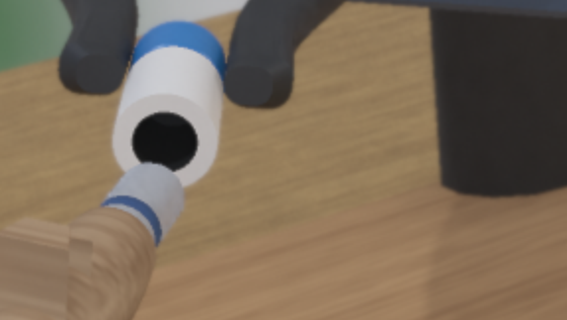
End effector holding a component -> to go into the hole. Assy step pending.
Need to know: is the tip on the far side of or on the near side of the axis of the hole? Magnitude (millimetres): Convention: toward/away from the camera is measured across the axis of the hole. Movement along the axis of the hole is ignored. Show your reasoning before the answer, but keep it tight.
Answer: Tip at (154, 191), hole at (164, 142)
Gap along the axis ≈ 16.1 mm
Pushed straight in, it lands at (166, 128)
Its miss has a component of 13.8 px to the near side
Scale that way ≈ 8.35 px/mm
Offset = 13.8 / 8.35 = 1.7 mm
So: 1.7 mm to the near side

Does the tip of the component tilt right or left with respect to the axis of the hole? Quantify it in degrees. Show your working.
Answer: Tip at (154, 191)
20 mm back along its center line: (88, 281)
If it were straight, that would be at (137, 283)
The difference has a component of 49.3 px left
At about 10.76 px/mm, that's 49.3 / 10.76 = 4.6 mm
Its rear end leans asin(4.6 / 20) = 13° that way, so its tip points right
So: 13° right

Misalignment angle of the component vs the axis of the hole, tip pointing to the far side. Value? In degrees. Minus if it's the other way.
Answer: -3

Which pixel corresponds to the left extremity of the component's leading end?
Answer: (126, 183)

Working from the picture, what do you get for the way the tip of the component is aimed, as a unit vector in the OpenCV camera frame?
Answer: [0.40, -0.49, 0.78]

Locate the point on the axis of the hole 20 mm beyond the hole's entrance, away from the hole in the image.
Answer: (150, 222)
